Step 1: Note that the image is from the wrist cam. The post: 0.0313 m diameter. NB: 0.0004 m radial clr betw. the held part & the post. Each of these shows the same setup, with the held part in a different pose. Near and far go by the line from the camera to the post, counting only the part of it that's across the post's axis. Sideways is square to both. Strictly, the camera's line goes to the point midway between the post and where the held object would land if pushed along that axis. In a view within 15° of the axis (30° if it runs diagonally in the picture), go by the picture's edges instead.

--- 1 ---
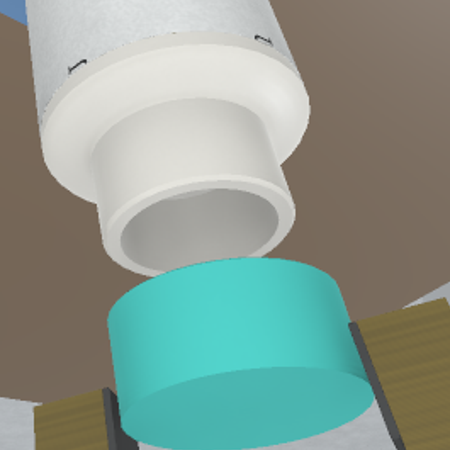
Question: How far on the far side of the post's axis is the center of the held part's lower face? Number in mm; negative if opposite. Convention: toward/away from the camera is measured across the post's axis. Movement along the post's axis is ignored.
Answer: 4.0

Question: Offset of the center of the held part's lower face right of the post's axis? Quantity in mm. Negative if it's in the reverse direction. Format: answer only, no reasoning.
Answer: 0.4

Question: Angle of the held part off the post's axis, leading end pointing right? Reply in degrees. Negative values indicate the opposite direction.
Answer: 1.2

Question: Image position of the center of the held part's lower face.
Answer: [220, 310]

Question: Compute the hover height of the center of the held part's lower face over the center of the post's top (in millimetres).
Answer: 11.6 mm

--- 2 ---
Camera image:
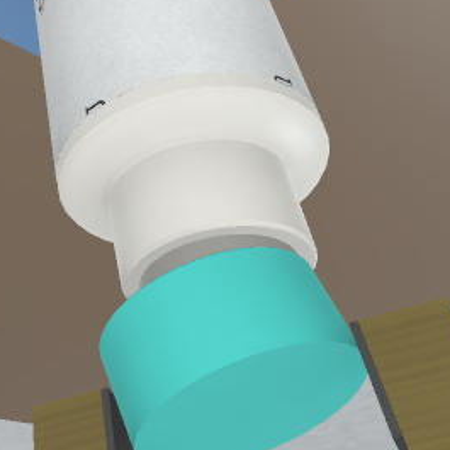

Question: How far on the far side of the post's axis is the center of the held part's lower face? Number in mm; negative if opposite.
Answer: 0.8

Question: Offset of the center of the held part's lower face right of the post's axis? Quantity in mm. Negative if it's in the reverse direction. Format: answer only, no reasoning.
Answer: -3.4

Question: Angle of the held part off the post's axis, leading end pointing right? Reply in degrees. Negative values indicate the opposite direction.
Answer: -11.3

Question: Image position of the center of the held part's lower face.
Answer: [206, 316]

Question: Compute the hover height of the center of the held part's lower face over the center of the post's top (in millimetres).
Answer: 5.6 mm

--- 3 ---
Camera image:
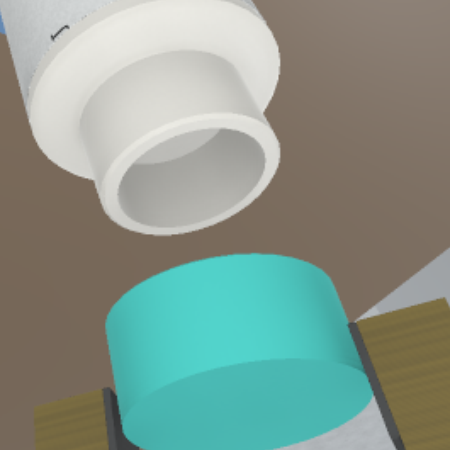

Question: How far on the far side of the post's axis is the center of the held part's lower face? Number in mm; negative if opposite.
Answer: 7.0

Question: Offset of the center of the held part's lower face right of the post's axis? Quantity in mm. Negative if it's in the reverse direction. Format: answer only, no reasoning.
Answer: -4.3

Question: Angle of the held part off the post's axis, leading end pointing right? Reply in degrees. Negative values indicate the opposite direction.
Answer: 6.3

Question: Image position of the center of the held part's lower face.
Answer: [217, 312]

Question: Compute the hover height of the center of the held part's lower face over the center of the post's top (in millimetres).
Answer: 19.8 mm

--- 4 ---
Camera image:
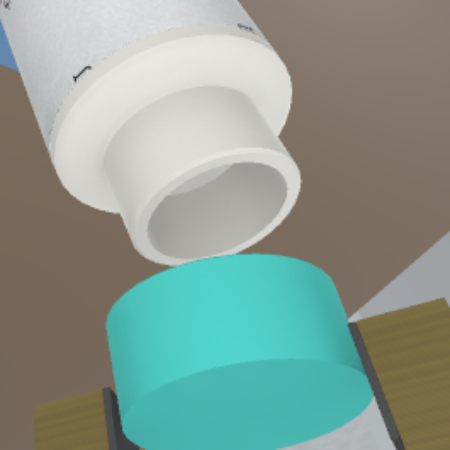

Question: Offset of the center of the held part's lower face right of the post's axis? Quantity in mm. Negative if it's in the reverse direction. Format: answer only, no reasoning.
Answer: -7.2

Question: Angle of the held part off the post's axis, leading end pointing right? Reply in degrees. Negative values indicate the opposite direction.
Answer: 10.3

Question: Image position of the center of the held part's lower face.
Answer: [218, 312]

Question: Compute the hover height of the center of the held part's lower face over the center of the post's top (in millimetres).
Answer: 17.4 mm

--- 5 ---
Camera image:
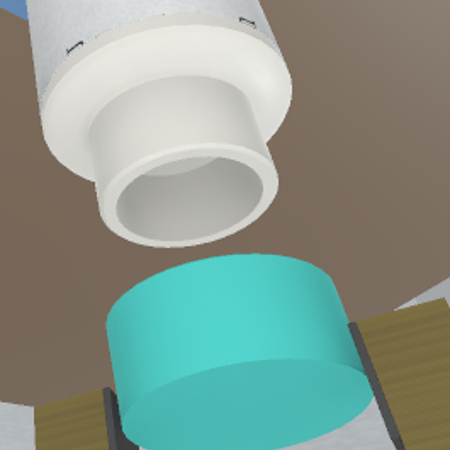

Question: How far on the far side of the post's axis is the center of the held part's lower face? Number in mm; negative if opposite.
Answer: 0.0

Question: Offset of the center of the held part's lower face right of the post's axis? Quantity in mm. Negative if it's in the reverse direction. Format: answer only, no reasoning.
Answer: 0.0

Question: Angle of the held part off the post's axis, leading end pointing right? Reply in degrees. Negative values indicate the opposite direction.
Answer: 0.0

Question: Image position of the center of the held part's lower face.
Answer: [218, 312]

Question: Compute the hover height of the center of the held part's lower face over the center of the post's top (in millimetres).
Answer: 20.7 mm

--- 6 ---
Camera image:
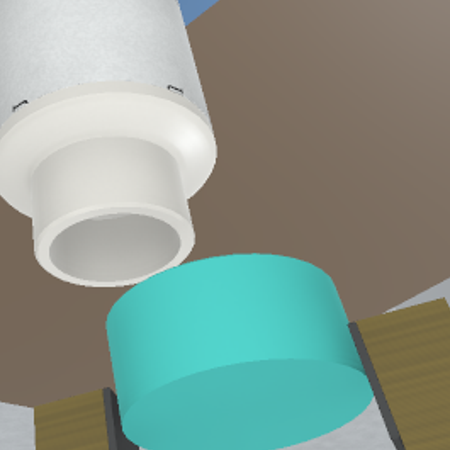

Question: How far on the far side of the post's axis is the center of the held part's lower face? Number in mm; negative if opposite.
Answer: -17.4

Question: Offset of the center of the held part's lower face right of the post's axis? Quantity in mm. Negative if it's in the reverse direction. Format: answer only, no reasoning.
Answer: 15.7

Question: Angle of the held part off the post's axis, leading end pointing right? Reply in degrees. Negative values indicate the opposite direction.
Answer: -1.9

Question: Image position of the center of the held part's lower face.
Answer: [218, 312]

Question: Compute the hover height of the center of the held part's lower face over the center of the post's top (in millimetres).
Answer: 23.4 mm
